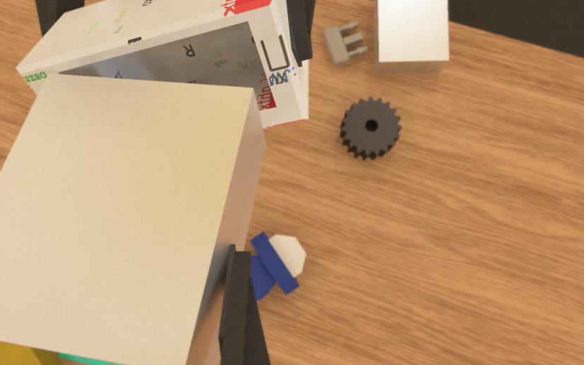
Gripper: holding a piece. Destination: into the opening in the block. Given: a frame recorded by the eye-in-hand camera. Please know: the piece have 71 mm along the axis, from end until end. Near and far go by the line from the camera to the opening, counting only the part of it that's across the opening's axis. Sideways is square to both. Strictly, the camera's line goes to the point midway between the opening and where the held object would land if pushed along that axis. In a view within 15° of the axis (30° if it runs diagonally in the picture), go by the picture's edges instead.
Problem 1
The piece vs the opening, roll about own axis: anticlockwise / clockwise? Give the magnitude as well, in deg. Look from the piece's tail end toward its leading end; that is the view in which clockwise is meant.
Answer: clockwise, 12°
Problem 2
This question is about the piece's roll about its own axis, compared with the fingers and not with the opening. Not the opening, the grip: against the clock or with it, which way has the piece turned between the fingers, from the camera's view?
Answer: against
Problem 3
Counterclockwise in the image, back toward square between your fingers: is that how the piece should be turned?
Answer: No
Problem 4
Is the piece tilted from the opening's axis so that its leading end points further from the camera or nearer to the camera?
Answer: nearer
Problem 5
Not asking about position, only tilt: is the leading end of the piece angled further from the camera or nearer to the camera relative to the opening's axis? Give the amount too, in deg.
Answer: nearer, 20°
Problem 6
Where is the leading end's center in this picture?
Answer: x=163, y=110
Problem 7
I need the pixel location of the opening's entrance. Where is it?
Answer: x=169, y=90
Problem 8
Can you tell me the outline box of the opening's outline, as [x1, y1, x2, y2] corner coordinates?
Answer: [58, 21, 276, 143]
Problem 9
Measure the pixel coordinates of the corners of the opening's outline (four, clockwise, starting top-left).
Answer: x=58, y=72, x=247, y=21, x=276, y=107, x=109, y=143
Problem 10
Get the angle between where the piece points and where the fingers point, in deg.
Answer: 27°
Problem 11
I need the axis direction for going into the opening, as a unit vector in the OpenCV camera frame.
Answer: [0.05, -0.75, 0.66]
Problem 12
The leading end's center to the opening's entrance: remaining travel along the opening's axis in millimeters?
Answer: 9.7 mm
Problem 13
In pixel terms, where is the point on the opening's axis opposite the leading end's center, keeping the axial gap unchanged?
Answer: x=162, y=108
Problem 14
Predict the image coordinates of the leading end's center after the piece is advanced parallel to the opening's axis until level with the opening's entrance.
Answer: x=170, y=92
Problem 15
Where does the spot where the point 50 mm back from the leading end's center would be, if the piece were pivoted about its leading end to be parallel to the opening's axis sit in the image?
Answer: x=111, y=243
